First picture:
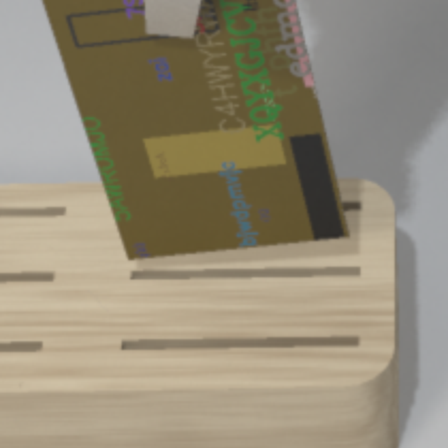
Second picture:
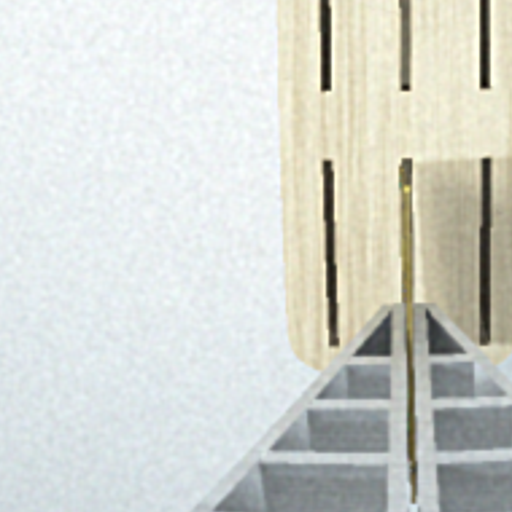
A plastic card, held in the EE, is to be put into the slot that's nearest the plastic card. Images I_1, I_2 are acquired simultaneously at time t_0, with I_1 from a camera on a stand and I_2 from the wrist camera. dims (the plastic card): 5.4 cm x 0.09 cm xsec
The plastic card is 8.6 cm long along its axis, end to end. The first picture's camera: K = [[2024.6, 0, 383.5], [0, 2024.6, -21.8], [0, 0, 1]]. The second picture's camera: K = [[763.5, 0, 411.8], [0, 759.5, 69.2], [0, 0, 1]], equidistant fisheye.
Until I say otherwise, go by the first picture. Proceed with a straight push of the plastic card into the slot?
Not yet. Tilt the plastic card's tail end 7 deg right and 2 deg toward the camera, pivoting on its tip. Move the plastic card 1.0 mm right and 1.4 mm away from the camera. Then push it straight in.

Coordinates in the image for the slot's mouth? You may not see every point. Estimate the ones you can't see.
(245, 273)

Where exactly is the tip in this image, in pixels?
(238, 248)

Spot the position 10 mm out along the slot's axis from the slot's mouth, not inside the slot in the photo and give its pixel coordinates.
(242, 245)

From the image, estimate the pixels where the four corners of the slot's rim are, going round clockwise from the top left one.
(131, 270), (360, 266), (360, 275), (130, 279)

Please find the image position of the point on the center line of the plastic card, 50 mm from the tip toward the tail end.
(195, 94)

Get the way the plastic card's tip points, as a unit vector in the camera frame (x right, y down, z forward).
[0.15, 0.77, 0.62]

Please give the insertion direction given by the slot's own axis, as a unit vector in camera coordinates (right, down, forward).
[0.03, 0.77, 0.64]

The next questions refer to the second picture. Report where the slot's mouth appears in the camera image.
(408, 256)

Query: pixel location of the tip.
(402, 264)

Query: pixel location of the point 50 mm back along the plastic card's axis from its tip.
(406, 305)

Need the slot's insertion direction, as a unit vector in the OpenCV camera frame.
[-0.01, -0.03, 1.00]

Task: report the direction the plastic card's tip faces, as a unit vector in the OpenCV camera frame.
[-0.03, 0.08, 1.00]

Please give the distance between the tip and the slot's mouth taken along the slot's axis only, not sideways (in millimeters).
10.6 mm

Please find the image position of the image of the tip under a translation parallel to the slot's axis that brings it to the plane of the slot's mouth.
(402, 253)

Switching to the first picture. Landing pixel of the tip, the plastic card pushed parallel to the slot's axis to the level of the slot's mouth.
(242, 277)
